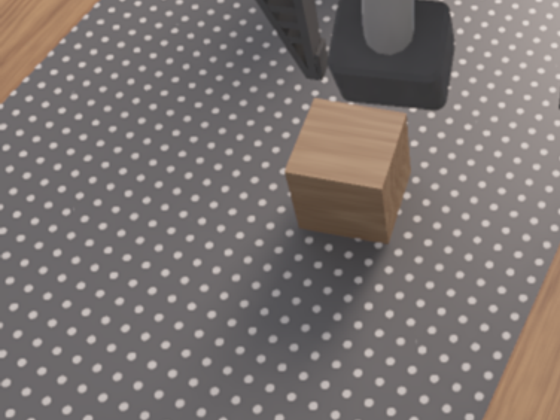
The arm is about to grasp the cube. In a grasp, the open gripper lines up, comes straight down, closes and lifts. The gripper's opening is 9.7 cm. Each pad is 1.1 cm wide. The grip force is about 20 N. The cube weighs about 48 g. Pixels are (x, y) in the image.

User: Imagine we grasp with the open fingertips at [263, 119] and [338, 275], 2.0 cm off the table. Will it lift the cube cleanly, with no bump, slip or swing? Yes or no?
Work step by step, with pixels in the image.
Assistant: Way in: clear.
The fingers overlap it by 2.3 cm from their tips.
They meet a corner or a slope.
That's too steep for friction to hold.
Answer: No
